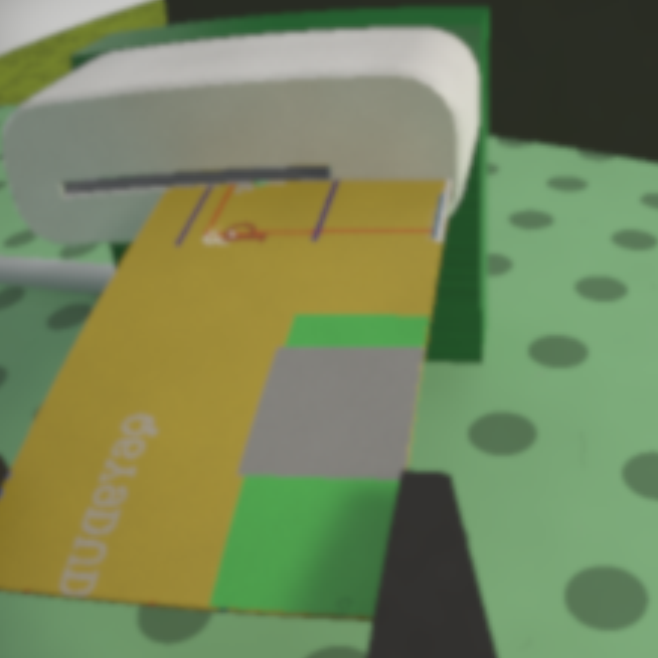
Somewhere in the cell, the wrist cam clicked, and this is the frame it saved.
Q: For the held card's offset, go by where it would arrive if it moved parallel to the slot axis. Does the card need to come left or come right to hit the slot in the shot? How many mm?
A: Left, 23.1 mm
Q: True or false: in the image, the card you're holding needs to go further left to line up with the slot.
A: True
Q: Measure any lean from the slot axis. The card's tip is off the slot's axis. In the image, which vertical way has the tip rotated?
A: Up
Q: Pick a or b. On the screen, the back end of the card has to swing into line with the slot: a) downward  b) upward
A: b
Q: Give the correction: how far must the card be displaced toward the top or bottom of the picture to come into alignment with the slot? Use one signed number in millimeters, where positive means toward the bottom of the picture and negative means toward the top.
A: -2.2 mm
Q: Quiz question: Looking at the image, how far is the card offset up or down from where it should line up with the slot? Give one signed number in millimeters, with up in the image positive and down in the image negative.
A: -2.2 mm
